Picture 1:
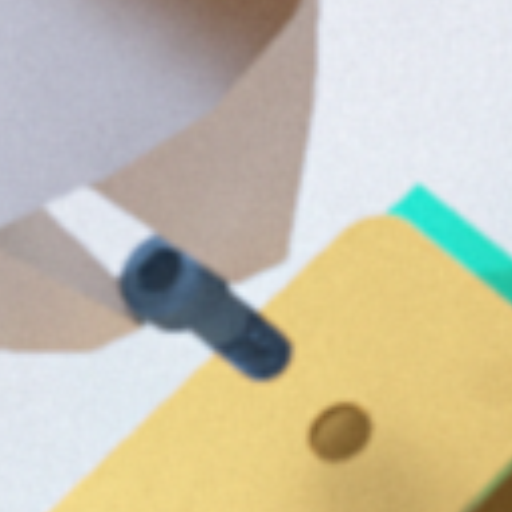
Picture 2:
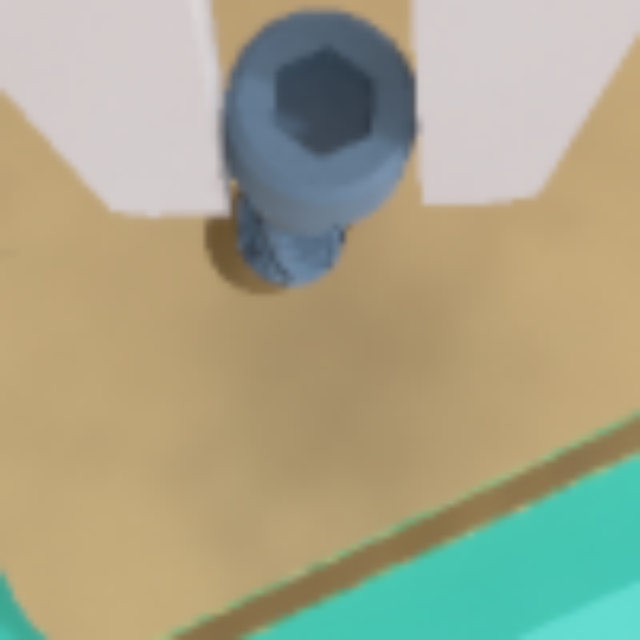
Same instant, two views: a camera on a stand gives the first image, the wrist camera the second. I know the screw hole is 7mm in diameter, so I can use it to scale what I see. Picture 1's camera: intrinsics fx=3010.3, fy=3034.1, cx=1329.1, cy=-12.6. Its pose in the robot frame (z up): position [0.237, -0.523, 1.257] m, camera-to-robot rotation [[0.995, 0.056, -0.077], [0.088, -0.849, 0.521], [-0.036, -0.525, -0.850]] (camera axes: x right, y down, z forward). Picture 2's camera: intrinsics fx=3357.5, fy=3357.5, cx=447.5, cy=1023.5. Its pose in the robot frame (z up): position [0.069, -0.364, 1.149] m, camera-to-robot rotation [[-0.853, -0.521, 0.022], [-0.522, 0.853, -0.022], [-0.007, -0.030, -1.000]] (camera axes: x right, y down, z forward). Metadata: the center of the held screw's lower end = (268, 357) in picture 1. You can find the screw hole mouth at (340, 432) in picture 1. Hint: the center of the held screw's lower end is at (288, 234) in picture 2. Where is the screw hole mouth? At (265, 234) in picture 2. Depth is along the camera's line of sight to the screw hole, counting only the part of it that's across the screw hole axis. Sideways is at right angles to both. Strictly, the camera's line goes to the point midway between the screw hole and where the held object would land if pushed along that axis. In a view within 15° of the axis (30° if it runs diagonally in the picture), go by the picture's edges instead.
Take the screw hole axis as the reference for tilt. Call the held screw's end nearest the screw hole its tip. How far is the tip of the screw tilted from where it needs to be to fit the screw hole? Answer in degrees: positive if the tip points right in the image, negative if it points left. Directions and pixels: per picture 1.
+6.9°
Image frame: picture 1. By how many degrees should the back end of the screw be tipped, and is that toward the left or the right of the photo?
6.9°, toward the right.
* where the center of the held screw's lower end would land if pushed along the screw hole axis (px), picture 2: (302, 299)
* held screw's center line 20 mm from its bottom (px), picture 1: (177, 284)
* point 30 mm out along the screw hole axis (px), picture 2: (227, 73)
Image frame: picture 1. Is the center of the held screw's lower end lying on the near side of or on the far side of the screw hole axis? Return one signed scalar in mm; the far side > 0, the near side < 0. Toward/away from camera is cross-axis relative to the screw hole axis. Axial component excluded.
4.2
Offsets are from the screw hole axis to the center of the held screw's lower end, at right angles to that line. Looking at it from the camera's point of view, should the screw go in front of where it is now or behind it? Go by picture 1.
front
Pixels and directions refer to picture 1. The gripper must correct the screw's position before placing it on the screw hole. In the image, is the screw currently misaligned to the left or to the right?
To the left
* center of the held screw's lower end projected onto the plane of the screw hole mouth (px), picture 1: (311, 412)
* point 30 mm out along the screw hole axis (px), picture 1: (246, 312)
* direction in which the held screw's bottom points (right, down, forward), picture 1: [0.15, 0.47, 0.87]
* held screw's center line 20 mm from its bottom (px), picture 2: (318, 124)
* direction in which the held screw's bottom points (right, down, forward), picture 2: [-0.12, 0.03, 0.99]
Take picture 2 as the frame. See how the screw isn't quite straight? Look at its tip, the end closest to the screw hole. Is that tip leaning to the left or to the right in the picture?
Left
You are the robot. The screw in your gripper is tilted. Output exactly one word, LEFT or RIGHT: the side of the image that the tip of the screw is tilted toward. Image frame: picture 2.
LEFT
